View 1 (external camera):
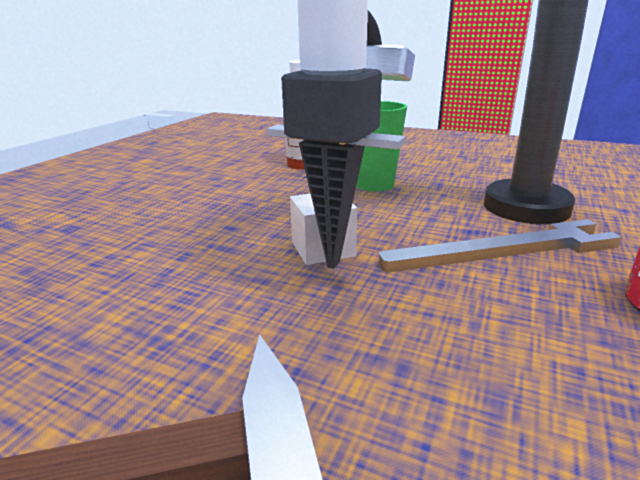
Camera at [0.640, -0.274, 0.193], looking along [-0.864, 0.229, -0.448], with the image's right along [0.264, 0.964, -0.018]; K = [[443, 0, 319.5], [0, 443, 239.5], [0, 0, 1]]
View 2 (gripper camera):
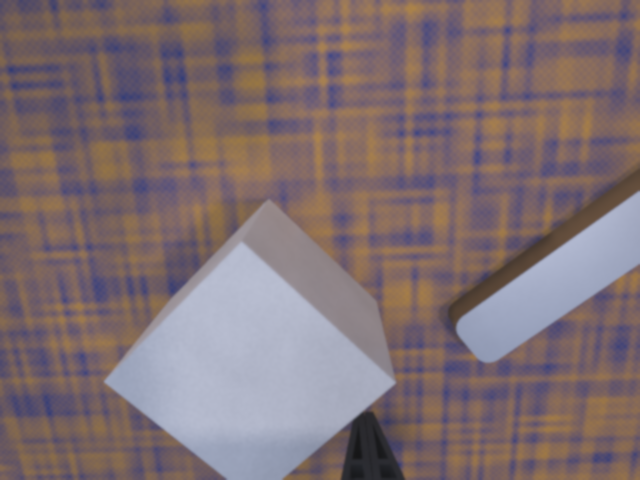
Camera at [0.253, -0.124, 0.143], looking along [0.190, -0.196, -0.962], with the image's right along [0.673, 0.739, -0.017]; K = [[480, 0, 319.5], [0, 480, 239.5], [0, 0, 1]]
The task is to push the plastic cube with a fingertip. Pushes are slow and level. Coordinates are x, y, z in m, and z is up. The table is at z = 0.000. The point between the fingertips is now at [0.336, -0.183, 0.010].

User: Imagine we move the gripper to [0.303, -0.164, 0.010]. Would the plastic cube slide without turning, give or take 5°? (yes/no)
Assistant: no
